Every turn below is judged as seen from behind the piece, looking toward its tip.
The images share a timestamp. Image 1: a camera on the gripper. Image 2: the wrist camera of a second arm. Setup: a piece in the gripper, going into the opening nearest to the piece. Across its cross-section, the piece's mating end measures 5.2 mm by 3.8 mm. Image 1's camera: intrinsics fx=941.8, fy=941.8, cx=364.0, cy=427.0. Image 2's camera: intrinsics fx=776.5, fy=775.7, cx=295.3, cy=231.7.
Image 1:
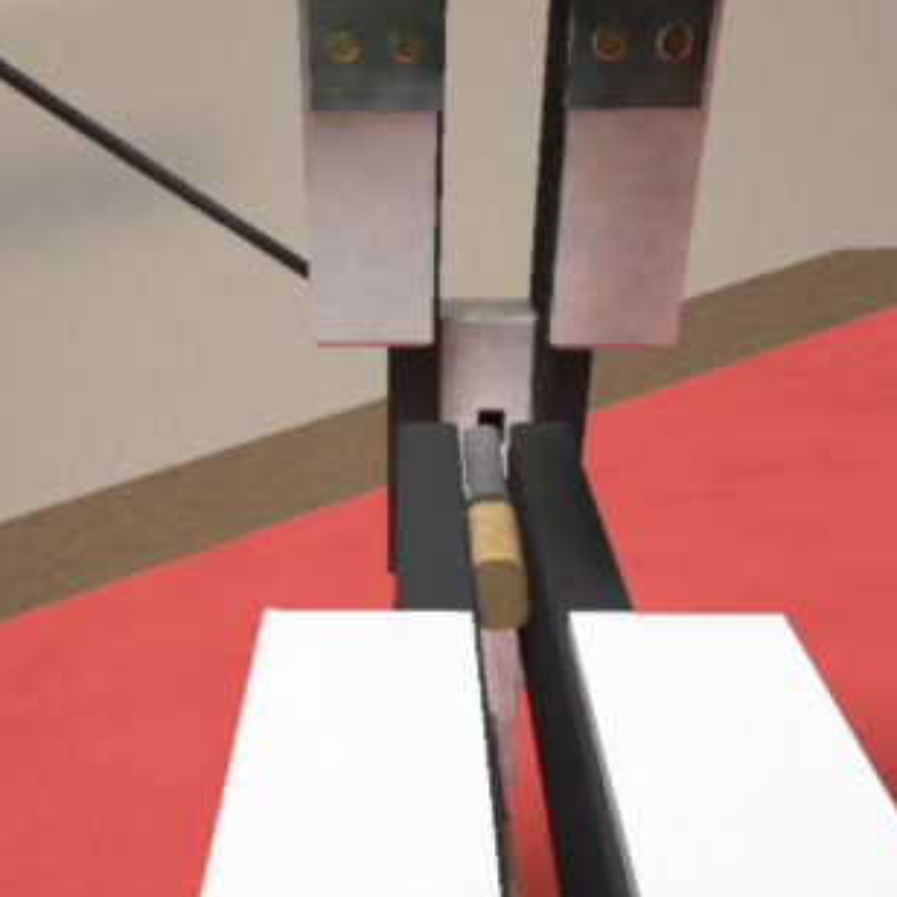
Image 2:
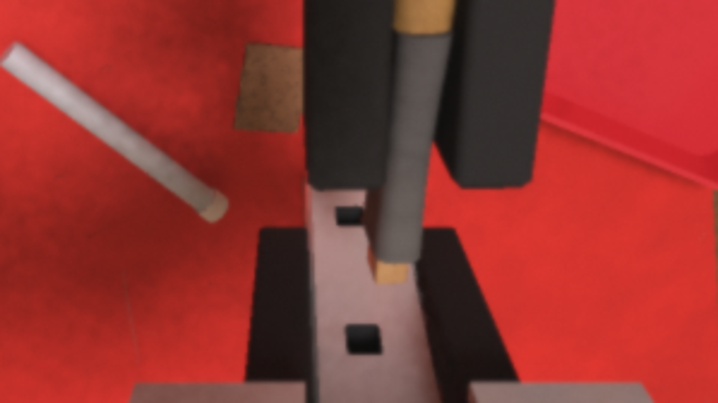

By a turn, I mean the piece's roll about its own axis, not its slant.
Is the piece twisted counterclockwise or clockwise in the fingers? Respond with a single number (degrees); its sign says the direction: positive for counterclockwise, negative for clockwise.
6
